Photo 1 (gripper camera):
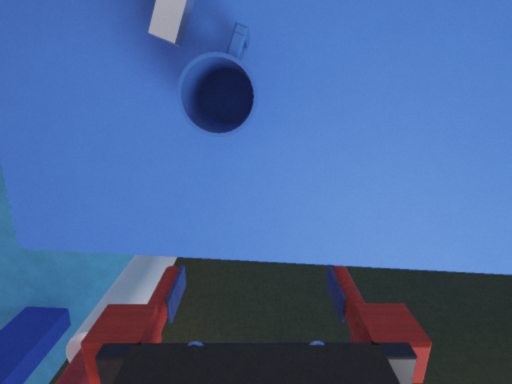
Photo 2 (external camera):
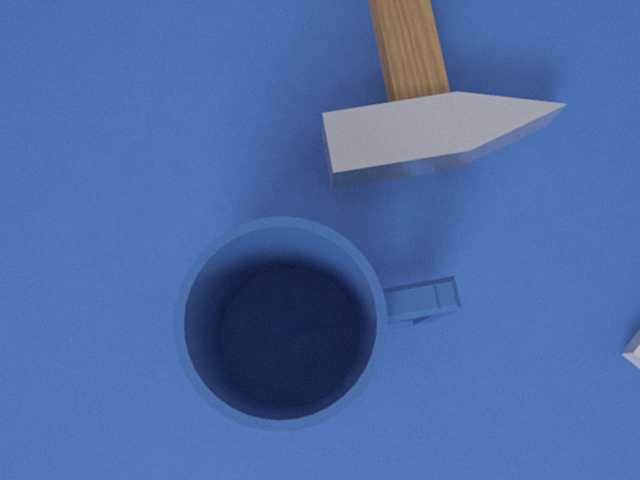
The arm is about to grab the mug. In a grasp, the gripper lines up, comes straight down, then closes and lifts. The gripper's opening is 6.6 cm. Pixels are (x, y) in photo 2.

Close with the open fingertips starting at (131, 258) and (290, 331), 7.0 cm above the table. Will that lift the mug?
Yes
